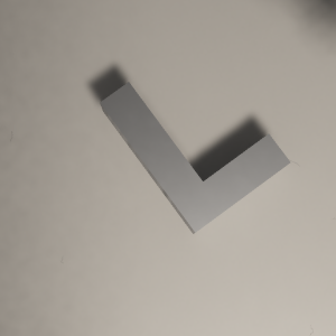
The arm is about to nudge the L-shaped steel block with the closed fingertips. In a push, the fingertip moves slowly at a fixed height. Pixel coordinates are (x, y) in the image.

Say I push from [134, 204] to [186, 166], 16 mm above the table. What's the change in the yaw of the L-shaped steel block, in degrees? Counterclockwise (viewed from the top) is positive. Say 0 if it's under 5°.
0

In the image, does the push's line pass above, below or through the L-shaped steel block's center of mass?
Through it

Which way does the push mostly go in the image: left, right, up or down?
right
